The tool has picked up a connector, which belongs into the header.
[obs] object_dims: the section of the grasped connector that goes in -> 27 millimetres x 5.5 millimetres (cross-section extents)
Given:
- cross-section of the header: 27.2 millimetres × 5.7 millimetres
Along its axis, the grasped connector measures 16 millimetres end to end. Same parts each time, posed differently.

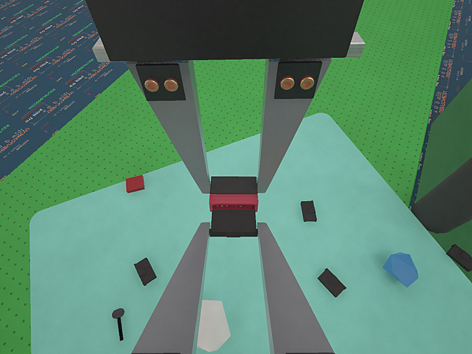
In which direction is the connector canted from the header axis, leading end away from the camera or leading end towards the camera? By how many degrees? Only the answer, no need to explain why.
0°

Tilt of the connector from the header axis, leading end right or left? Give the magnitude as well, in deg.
0°

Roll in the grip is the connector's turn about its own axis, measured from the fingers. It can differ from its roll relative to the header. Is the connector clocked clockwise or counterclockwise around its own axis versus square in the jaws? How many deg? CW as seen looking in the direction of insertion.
0°

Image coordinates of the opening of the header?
[233, 207]

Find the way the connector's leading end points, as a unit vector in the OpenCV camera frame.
[0.00, -0.74, 0.67]

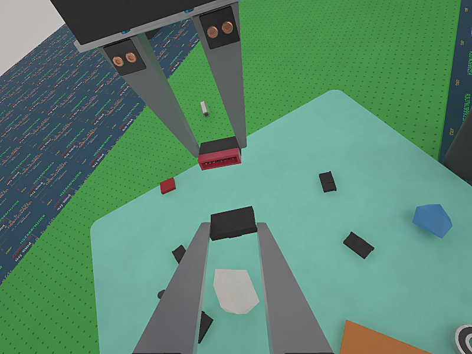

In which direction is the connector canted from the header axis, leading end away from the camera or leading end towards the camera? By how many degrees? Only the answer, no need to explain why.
Towards, 1°

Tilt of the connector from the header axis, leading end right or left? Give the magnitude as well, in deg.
Left, 4°

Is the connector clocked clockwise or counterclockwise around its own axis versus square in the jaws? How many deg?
Counterclockwise, 16°

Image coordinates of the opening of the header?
[219, 162]

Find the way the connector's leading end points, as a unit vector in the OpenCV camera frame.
[-0.06, -0.71, 0.70]

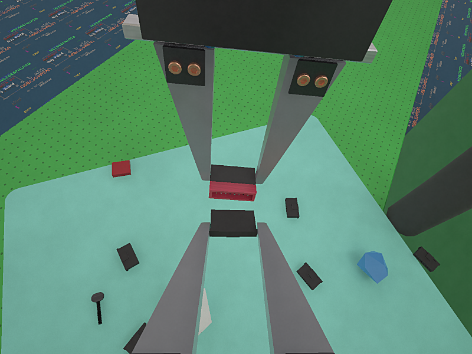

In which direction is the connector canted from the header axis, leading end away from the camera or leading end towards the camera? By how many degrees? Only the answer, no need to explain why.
Away, 2°

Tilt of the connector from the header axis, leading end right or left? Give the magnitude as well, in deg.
Left, 4°

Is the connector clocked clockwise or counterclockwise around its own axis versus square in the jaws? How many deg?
Clockwise, 6°

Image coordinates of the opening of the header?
[232, 196]

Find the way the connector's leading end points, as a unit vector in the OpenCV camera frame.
[-0.06, -0.73, 0.68]

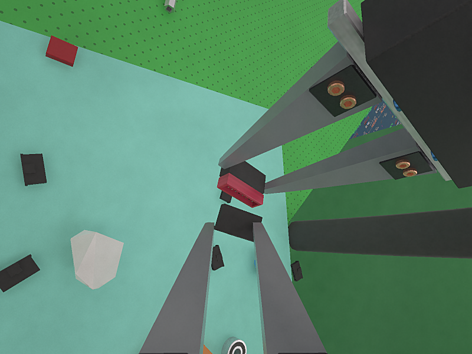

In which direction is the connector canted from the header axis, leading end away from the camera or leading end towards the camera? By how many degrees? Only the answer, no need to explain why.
Towards, 14°

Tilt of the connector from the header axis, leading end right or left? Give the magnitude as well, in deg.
Right, 6°

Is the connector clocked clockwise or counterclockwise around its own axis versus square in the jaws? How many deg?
Clockwise, 25°

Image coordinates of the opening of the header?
[240, 196]

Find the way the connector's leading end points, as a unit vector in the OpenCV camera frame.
[0.26, -0.92, 0.30]
